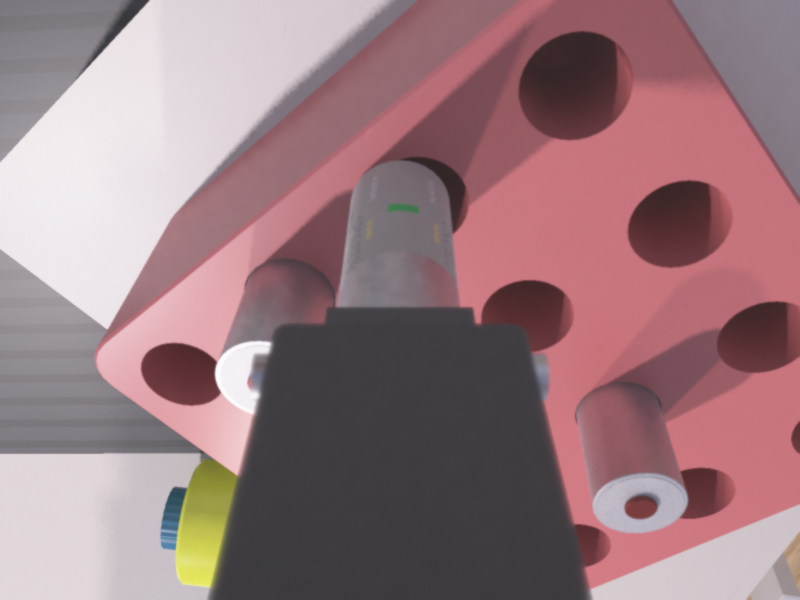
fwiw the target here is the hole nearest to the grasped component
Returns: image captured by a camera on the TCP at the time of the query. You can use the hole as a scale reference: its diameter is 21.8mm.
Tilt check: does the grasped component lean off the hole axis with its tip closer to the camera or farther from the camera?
farther
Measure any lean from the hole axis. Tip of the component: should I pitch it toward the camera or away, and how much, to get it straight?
Toward, 3°
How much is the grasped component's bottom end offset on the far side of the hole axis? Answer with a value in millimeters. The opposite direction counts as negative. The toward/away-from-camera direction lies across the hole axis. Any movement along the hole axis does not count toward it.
0.5
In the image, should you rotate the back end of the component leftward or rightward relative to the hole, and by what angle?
Leftward, 3°
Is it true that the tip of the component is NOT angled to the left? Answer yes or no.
no
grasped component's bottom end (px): (400, 205)
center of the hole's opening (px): (418, 203)
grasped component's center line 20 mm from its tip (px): (399, 252)
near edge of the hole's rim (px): (422, 157)
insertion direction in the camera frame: [0.05, -0.59, 0.80]
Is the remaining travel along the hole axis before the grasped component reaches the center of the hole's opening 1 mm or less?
yes
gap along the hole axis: 0.8 mm
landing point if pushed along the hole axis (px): (400, 203)
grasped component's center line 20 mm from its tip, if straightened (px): (394, 256)
